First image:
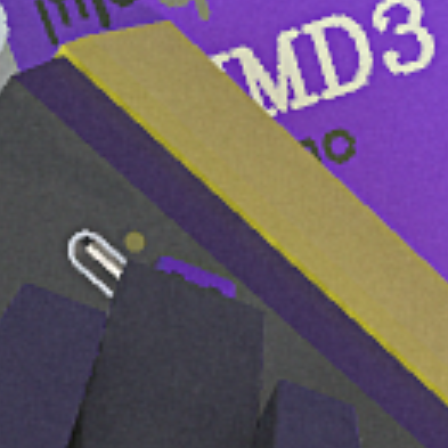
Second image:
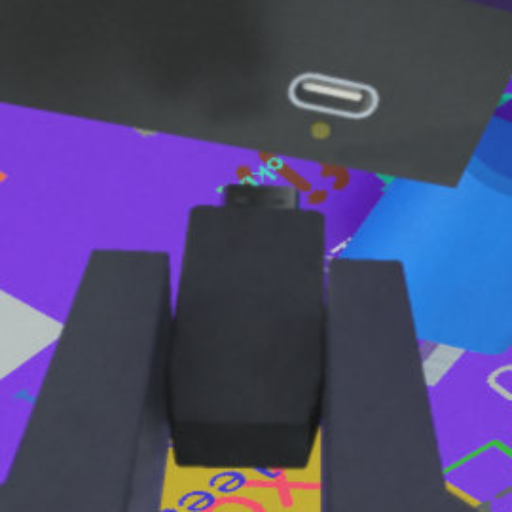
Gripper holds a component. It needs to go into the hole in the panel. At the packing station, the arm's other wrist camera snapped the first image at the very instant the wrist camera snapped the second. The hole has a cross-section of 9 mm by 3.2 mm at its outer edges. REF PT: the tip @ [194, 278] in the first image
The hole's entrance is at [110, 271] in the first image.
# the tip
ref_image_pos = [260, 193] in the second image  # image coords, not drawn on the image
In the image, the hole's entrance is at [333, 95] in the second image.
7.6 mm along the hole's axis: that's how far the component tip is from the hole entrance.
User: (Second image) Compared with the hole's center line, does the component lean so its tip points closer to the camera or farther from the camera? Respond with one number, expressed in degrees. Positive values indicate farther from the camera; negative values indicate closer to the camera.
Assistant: 7

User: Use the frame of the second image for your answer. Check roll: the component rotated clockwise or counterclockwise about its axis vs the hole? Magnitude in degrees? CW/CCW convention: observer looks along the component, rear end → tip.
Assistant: counterclockwise, 17 deg

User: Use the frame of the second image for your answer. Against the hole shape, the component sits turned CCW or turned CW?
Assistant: CCW

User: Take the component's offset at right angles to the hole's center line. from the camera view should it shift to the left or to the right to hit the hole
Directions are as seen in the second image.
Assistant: to the right

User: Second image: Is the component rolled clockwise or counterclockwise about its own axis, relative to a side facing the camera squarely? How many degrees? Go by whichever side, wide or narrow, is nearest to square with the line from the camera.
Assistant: counterclockwise, 3 deg

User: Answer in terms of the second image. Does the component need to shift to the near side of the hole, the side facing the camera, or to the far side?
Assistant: near

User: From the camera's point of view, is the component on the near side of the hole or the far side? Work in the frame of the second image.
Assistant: The far side.

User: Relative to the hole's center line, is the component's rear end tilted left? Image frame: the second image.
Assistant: yes

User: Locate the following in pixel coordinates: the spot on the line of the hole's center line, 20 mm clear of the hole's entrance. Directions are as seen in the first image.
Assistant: [37, 339]

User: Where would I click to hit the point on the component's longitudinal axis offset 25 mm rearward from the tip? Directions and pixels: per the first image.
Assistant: [164, 422]

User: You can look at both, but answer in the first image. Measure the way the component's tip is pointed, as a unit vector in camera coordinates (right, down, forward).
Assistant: [0.00, -0.57, 0.82]

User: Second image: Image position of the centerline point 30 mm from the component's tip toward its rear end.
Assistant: [246, 385]

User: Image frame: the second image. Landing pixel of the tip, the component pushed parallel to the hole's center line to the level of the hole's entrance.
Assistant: [249, 151]

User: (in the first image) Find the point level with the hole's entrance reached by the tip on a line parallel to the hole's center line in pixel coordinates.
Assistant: [213, 255]
